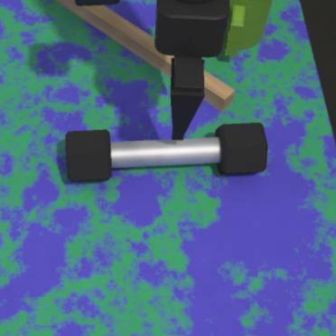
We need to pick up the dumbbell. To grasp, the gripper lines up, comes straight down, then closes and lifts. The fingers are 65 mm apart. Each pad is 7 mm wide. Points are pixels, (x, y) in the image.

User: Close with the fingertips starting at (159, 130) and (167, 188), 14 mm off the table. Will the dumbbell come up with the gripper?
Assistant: Yes
